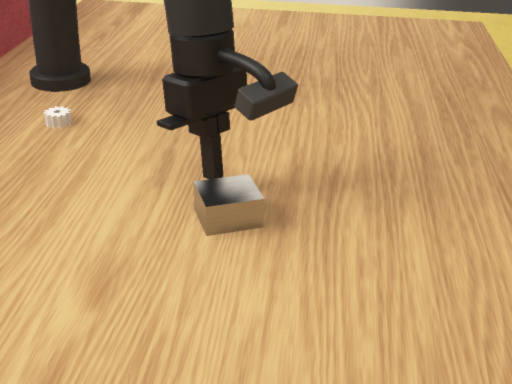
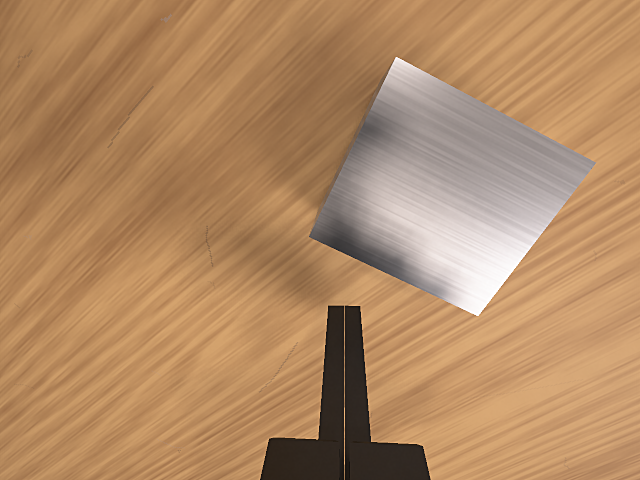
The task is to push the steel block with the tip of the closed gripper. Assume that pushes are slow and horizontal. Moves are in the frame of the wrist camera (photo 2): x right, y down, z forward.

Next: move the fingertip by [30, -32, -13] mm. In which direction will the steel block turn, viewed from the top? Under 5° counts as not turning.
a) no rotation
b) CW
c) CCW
c
